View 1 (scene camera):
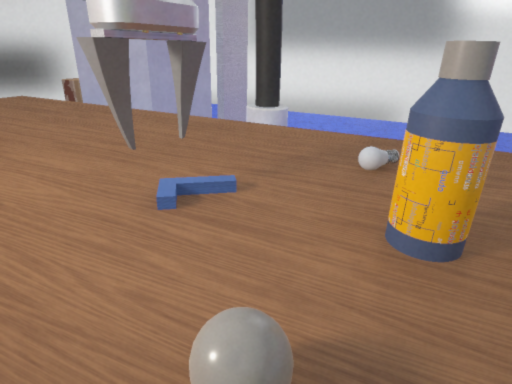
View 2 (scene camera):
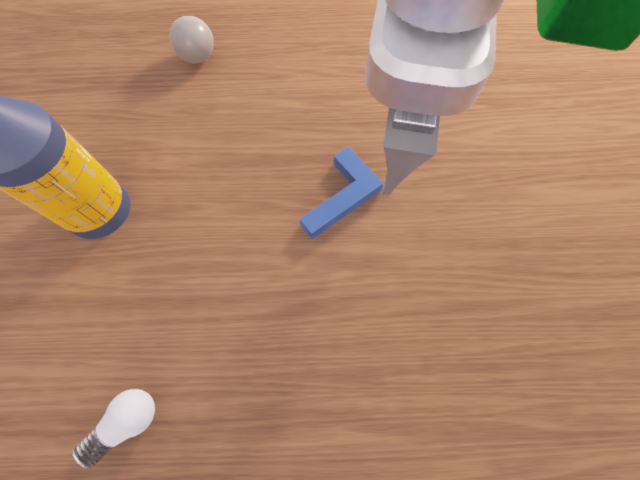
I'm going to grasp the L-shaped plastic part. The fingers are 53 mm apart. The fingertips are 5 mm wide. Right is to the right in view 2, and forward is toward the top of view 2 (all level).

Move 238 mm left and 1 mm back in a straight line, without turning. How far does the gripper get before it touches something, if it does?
About 202 mm
